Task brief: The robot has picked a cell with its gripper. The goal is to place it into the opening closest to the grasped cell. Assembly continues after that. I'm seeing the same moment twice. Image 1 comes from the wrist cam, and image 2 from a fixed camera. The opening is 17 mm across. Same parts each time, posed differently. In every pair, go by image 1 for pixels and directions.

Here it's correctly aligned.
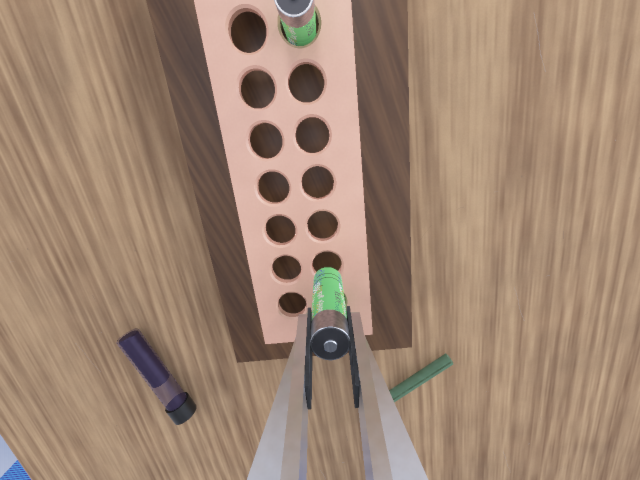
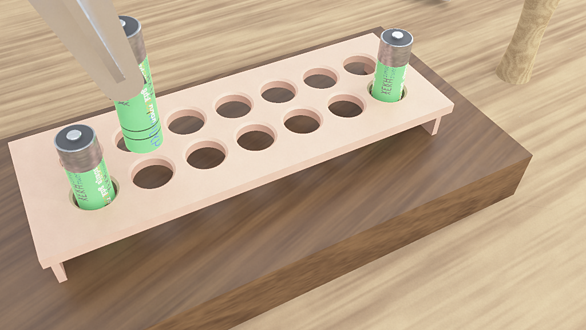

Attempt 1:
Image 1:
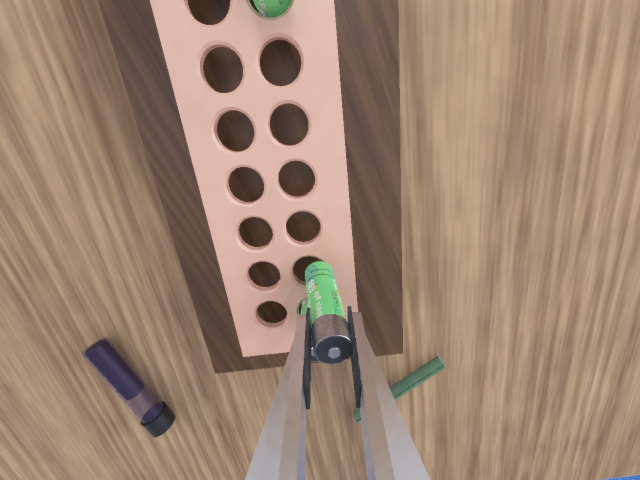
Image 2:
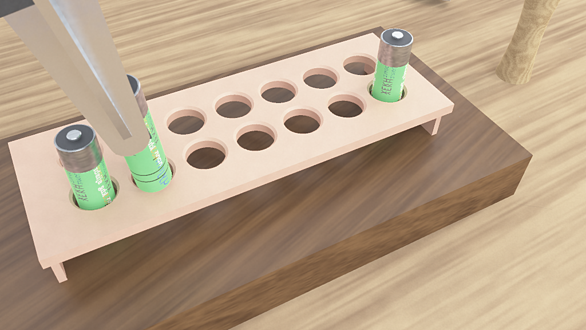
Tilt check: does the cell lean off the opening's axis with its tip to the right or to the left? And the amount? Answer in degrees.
5 degrees left
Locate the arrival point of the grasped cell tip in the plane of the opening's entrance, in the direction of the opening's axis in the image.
[318, 272]
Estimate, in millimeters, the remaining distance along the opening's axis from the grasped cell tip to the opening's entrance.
1 mm

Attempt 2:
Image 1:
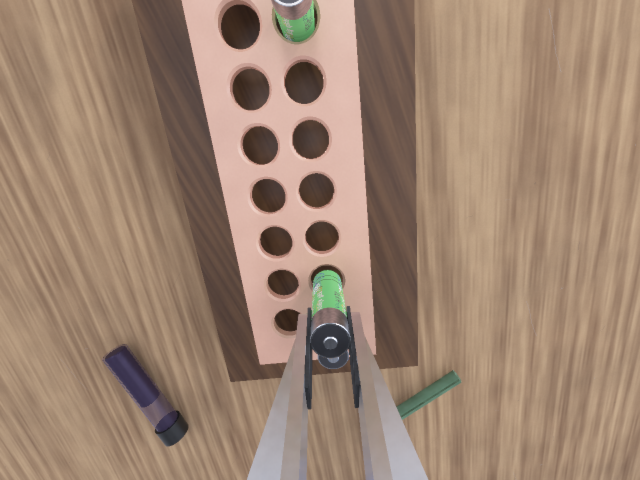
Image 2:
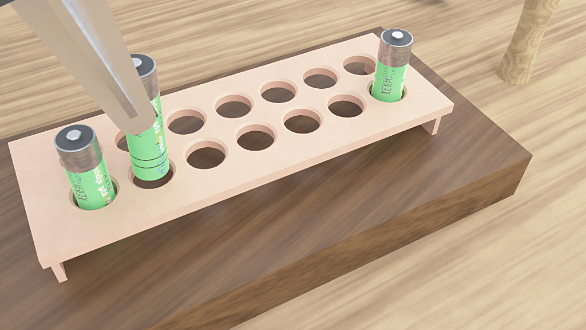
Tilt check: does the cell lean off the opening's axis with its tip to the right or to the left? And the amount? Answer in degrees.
0 degrees
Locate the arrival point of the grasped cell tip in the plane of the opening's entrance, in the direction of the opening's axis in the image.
[327, 281]
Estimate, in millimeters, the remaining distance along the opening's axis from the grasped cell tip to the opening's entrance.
2 mm
